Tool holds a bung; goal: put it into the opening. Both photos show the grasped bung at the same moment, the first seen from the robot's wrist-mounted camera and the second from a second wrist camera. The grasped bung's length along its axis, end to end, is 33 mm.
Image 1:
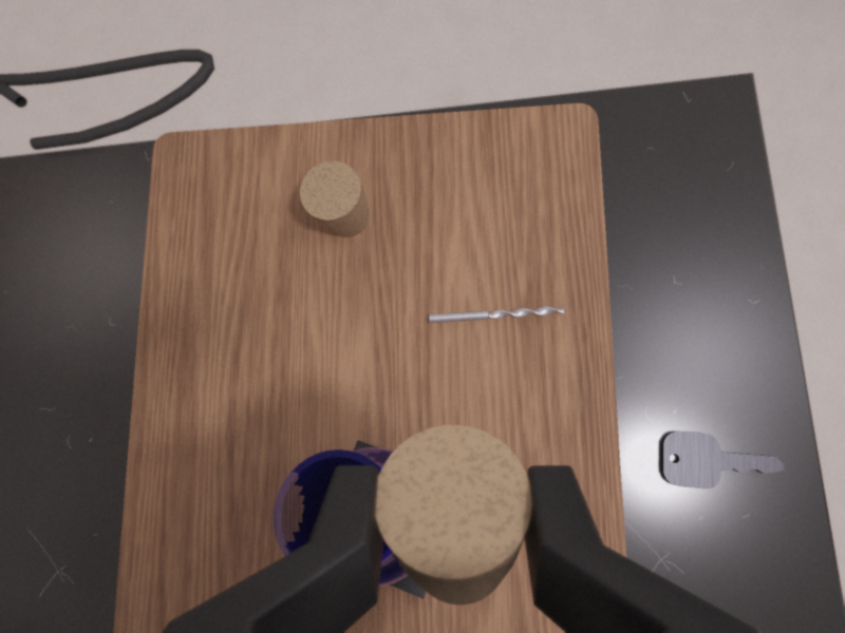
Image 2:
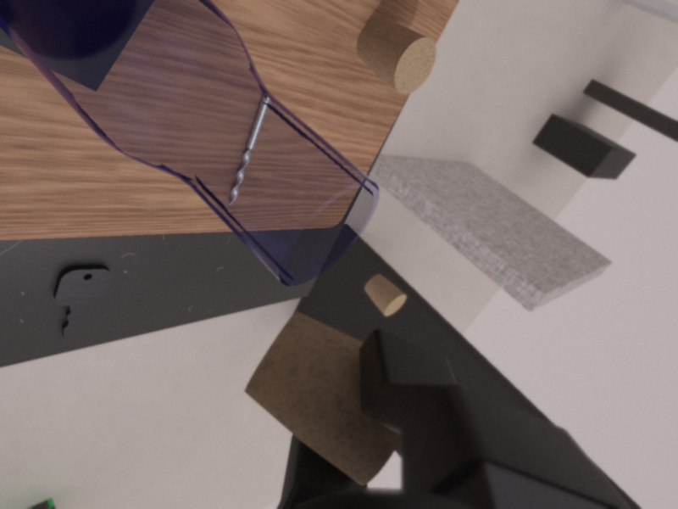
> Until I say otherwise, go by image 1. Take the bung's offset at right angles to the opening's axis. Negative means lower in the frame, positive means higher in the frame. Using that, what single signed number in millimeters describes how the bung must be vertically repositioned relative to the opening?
+8.2 mm

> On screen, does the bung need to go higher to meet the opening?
Yes

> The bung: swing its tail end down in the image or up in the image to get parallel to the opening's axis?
Down

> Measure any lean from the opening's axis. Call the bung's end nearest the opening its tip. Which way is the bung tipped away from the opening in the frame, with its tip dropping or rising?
dropping

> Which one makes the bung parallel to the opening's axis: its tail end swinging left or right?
Right
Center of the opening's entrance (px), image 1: (335, 513)
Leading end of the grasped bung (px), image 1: (458, 551)
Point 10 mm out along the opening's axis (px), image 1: (326, 512)
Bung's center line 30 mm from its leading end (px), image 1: (452, 501)
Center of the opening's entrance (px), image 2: (331, 235)
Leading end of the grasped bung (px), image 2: (271, 350)
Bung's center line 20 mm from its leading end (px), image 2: (342, 396)
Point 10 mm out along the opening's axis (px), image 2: (362, 265)
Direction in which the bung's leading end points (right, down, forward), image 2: [-0.85, -0.53, 0.06]
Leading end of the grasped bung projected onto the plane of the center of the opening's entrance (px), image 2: (256, 333)
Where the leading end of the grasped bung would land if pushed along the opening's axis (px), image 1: (458, 549)
